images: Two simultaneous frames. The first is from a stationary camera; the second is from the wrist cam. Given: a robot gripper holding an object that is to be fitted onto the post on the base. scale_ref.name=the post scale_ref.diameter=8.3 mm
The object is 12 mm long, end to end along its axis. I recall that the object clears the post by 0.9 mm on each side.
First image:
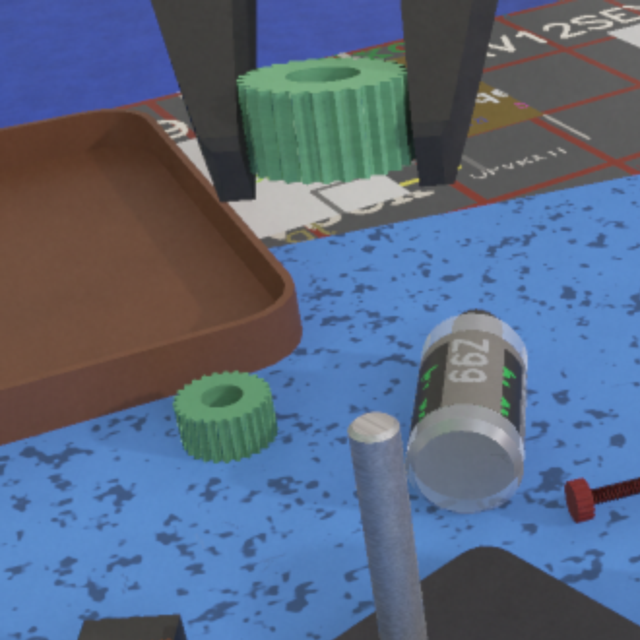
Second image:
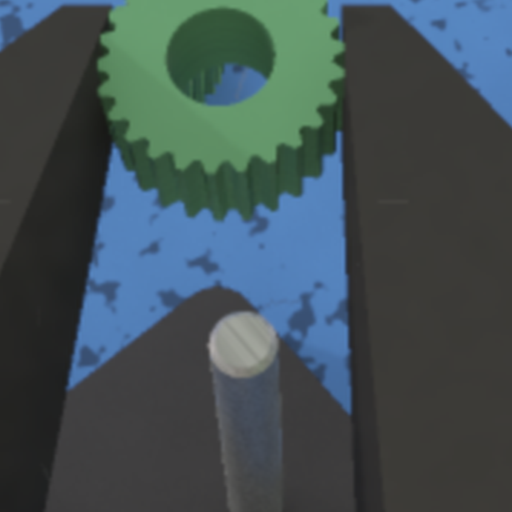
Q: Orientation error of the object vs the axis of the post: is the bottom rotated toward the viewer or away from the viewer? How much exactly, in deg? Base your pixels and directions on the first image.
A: toward, 8°

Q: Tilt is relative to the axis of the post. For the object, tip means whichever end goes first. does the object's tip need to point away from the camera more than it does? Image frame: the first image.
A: yes

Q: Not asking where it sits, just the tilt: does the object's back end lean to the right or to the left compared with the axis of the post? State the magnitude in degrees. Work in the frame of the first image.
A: right, 1°

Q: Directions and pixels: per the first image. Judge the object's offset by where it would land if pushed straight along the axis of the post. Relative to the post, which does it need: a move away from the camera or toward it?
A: away

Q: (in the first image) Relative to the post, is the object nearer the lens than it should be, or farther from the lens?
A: Nearer
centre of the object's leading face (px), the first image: [333, 161]
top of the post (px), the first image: [373, 423]
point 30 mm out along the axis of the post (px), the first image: [348, 253]
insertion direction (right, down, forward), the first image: [0.01, 0.81, 0.58]
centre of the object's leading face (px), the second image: [227, 110]
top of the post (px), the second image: [243, 341]
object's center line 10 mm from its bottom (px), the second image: [221, 64]
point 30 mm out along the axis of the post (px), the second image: [232, 218]
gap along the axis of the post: 0.0456 m
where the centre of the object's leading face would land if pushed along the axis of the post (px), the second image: [244, 315]
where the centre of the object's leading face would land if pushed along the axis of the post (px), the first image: [373, 435]
